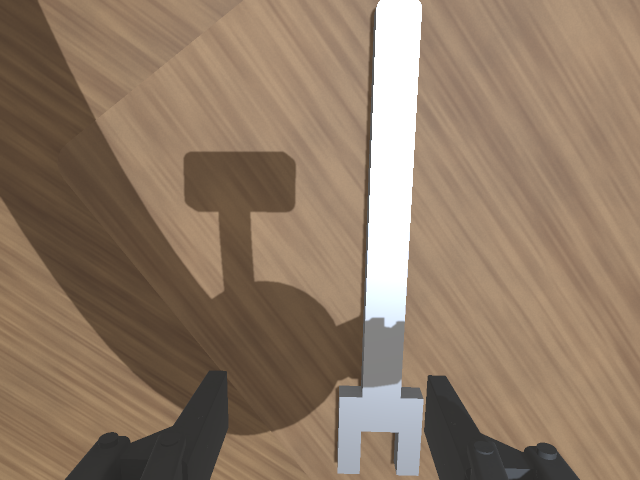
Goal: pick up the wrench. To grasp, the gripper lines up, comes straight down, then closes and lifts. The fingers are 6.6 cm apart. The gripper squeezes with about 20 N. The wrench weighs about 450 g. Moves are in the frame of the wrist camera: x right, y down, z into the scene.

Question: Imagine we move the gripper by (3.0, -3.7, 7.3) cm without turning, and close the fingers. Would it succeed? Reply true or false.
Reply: true

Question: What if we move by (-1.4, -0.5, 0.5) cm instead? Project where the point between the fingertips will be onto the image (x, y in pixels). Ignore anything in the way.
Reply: (284, 382)

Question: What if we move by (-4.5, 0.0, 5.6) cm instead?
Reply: (225, 360)
